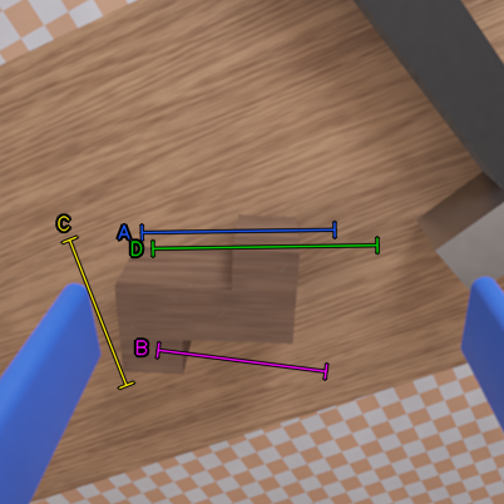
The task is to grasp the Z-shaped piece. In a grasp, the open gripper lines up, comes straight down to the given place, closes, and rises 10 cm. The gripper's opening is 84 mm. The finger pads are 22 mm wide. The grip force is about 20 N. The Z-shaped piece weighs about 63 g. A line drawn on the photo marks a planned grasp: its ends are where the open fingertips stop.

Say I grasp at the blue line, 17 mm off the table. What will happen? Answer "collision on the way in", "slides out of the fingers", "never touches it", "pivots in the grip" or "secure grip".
secure grip
